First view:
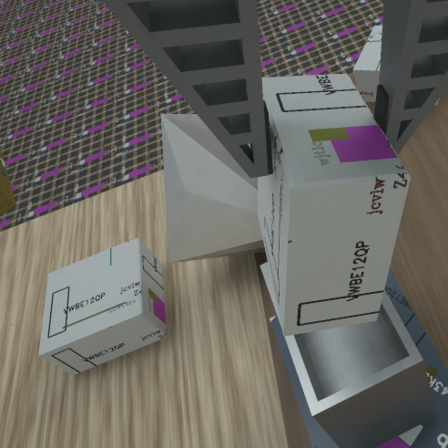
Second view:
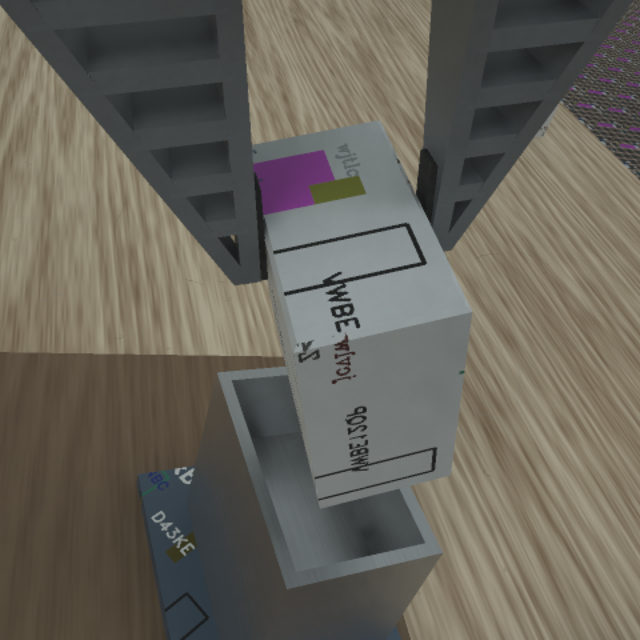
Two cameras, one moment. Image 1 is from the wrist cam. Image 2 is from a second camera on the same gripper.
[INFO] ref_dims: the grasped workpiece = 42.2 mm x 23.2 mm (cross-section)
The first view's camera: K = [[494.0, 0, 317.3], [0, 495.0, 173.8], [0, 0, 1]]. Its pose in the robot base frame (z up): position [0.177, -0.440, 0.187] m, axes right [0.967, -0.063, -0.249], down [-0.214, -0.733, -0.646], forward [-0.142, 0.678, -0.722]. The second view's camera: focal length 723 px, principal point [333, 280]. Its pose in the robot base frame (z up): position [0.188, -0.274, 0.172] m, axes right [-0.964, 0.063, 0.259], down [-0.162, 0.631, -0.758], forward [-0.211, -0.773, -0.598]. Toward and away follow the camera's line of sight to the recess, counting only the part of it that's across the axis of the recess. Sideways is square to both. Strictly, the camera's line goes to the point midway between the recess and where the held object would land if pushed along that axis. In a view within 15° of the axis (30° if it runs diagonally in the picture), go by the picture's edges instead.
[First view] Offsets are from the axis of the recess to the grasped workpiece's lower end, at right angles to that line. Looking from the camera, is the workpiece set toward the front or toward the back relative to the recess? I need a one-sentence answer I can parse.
It is set toward the back.
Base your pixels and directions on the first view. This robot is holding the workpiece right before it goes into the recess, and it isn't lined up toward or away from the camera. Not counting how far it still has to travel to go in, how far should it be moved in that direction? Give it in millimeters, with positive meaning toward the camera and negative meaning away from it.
+2.0 mm
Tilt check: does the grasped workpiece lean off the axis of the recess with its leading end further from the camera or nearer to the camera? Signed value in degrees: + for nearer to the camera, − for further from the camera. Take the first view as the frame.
2
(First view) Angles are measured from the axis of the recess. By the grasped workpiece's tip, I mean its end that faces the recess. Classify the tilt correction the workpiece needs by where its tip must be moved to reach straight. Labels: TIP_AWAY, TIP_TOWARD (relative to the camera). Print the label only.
TIP_AWAY
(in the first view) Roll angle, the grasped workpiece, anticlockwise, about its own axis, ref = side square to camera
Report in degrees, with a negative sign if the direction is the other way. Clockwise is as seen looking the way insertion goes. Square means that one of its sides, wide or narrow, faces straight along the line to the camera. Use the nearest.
17
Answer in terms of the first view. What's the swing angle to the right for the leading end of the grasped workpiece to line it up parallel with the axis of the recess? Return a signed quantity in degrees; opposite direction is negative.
21
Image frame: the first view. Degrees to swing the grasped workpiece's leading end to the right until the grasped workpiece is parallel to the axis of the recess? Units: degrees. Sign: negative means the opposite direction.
21
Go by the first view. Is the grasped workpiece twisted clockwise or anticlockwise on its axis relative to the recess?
Clockwise
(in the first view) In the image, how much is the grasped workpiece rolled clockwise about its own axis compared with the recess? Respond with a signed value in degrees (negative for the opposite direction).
6
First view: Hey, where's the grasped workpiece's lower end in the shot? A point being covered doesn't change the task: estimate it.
[311, 264]
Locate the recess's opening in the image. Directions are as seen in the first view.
[332, 307]
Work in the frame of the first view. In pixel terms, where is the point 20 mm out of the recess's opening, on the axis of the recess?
[315, 274]
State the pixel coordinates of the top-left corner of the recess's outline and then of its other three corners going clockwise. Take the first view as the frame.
[269, 268], [344, 232], [409, 355], [317, 401]
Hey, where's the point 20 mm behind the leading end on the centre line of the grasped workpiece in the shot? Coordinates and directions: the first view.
[316, 209]
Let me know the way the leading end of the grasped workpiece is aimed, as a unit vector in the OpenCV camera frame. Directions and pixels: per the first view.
[-0.07, 0.79, 0.61]
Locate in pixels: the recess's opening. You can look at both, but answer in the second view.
[322, 456]
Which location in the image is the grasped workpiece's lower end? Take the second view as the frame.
[354, 393]
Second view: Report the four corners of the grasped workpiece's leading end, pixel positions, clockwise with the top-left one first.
[279, 324], [380, 301], [445, 474], [323, 505]
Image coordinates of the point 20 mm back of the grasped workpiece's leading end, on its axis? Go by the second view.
[350, 328]
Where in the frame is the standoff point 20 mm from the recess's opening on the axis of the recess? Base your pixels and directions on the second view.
[347, 393]
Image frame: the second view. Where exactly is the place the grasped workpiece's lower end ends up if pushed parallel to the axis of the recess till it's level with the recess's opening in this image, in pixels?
[325, 464]
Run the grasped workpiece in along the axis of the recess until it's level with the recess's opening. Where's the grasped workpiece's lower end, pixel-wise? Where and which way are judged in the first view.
[330, 302]
